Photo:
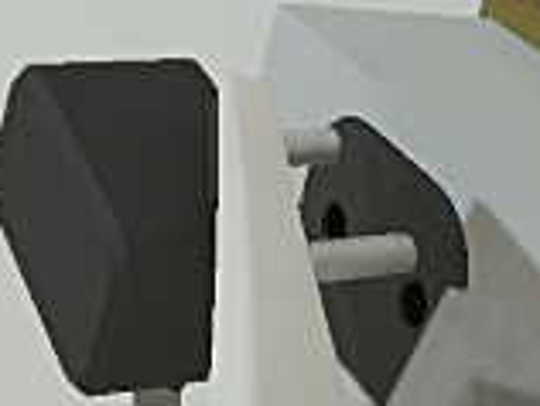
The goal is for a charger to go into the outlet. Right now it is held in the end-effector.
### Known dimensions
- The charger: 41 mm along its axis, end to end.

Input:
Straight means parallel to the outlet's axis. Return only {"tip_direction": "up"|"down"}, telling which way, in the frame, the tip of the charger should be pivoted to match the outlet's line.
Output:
{"tip_direction": "down"}
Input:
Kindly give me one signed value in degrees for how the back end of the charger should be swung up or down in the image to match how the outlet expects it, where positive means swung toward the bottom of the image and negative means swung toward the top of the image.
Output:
-5°
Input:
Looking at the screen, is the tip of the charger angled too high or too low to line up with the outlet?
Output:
Too high
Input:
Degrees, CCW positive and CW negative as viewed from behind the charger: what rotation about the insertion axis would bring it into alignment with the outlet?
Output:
13°
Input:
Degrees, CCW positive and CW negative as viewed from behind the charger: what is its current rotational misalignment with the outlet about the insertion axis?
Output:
-13°
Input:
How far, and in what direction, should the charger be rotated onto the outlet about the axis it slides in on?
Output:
13 degrees counterclockwise
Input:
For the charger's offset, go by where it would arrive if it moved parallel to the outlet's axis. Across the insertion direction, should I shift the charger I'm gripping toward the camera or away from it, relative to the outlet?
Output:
I should shift it away from the camera.
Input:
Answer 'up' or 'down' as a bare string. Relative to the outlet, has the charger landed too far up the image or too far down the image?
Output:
up
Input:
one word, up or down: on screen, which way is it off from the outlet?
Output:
up
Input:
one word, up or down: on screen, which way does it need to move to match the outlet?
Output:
down
